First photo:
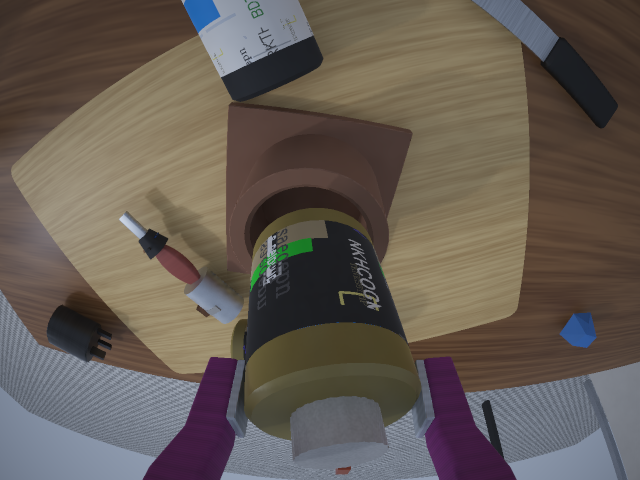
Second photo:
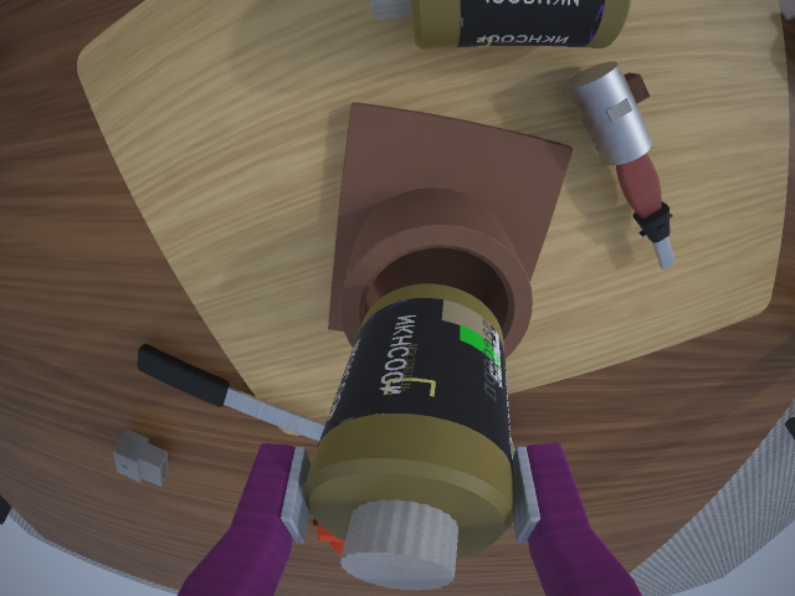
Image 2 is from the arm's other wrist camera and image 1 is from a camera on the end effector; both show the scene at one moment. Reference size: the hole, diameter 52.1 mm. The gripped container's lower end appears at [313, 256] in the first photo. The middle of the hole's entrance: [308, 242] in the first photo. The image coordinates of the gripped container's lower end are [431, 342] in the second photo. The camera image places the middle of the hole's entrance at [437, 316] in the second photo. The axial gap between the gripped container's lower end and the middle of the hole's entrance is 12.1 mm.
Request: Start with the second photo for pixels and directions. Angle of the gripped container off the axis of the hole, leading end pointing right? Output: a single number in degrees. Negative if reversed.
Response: 7

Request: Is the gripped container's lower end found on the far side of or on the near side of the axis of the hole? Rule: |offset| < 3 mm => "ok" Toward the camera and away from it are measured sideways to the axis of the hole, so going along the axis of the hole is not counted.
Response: ok

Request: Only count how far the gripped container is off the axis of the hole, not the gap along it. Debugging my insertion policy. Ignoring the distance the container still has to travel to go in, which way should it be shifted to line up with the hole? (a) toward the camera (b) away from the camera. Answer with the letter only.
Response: a
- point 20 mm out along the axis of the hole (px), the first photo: [305, 274]
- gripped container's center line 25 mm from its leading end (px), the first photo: [319, 303]
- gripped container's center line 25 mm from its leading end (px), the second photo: [424, 395]
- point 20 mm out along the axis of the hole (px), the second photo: [440, 352]
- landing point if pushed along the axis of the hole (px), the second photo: [430, 321]
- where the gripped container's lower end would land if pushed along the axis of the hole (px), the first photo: [314, 238]
